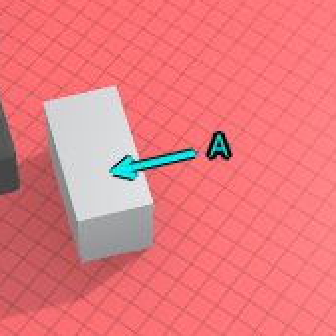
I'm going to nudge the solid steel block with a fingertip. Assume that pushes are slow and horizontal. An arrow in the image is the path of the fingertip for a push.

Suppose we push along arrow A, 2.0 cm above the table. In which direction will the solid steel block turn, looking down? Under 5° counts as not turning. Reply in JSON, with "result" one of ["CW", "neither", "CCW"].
{"result": "neither"}
